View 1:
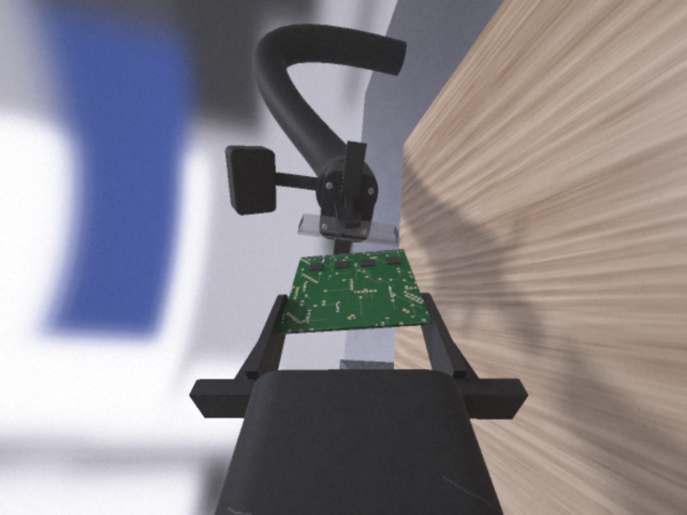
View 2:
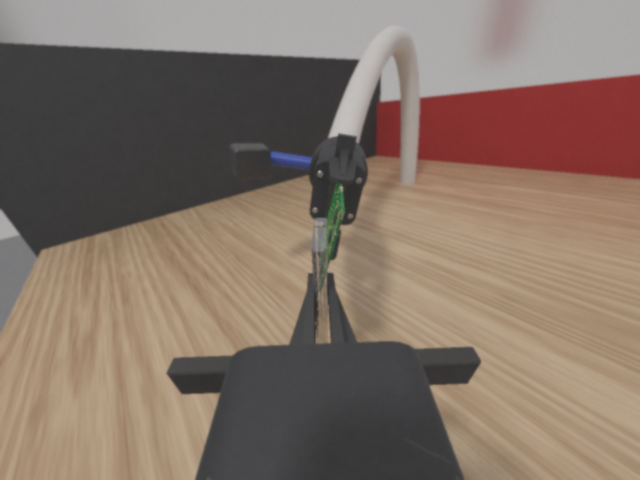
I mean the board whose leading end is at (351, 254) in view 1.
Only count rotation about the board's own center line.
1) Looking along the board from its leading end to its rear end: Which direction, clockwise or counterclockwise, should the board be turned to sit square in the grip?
counterclockwise

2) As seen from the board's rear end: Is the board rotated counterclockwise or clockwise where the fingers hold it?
counterclockwise

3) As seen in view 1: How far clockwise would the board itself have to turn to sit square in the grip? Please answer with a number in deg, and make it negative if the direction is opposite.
4
